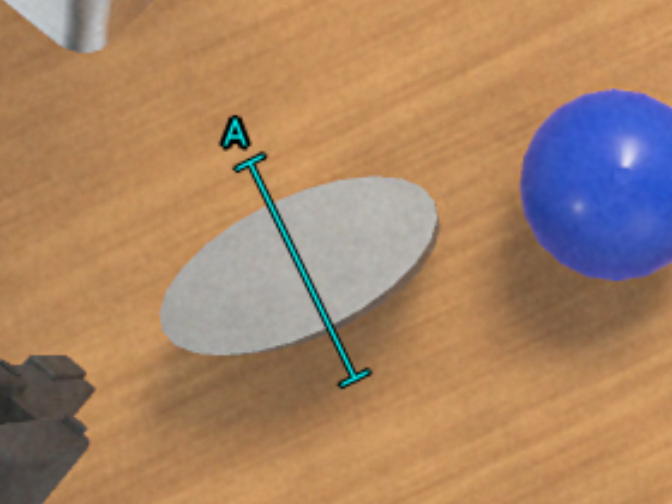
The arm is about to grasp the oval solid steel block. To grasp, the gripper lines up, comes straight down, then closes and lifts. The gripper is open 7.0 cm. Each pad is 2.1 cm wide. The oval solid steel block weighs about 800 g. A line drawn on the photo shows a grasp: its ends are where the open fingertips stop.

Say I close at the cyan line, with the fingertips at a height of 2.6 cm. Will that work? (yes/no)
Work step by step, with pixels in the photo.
Open fingertips: (249, 162) and (354, 378)
Way in: clear.
The fingers overlap it by 1.4 cm from their tips.
Width at the pads: 3.8 cm
Once gripped, the pads press on it head-on.
Weight: about 800 g
Center of mass: (306, 268), 0.1 cm horizontally from the middle of where it's gripped
The pads can hold that.
Answer: yes
